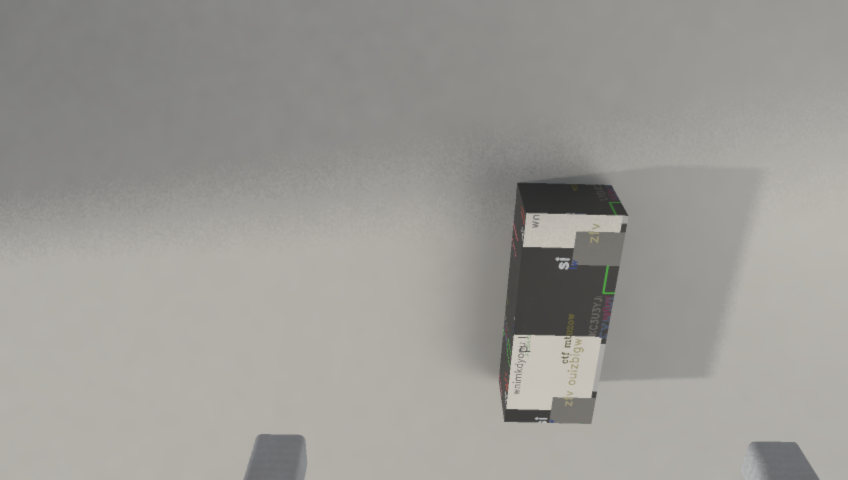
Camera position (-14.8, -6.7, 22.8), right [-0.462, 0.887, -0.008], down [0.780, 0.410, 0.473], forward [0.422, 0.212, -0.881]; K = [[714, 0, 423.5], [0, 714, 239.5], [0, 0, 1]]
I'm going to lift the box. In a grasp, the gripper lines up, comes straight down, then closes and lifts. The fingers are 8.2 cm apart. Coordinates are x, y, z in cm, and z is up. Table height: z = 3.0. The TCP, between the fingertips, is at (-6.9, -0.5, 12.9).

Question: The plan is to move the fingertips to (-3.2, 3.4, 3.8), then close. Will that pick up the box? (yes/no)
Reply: yes
